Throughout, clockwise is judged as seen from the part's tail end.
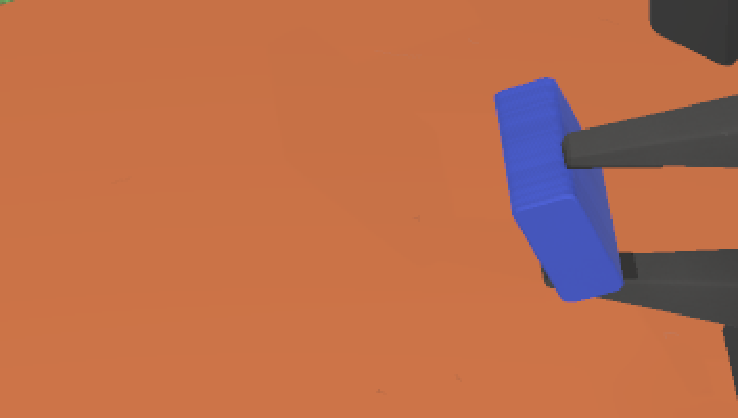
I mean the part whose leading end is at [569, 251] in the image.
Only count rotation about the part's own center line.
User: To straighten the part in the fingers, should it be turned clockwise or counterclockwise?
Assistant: counterclockwise
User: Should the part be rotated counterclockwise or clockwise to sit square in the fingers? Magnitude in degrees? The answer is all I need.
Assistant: counterclockwise, 25°
